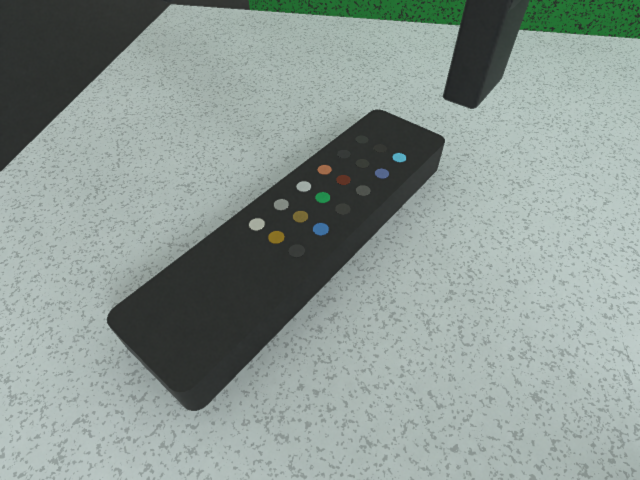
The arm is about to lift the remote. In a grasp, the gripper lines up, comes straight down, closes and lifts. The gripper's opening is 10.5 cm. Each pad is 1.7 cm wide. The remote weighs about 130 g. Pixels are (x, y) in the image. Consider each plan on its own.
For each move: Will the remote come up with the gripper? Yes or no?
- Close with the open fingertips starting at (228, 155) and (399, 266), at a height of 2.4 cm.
No
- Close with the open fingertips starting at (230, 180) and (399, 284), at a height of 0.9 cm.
Yes
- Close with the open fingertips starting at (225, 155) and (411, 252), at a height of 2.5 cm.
No
